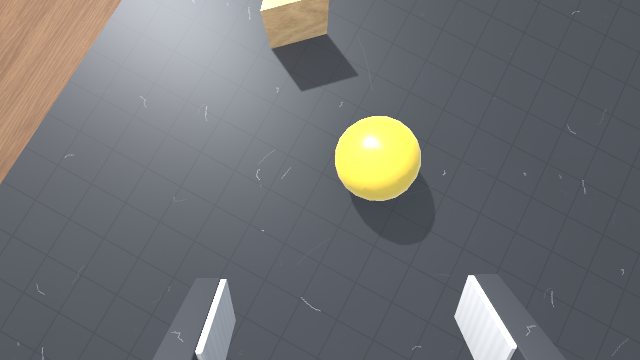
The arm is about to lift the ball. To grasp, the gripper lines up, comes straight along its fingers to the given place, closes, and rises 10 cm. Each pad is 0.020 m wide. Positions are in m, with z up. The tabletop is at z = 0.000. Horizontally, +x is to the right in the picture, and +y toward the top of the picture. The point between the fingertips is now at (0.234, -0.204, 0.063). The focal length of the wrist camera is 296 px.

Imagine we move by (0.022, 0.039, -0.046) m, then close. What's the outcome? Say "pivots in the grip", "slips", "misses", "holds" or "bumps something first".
holds

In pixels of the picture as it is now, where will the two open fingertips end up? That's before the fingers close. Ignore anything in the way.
(305, 191) and (456, 189)

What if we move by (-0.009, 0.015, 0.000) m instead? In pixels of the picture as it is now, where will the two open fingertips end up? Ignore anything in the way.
(206, 254) and (431, 251)
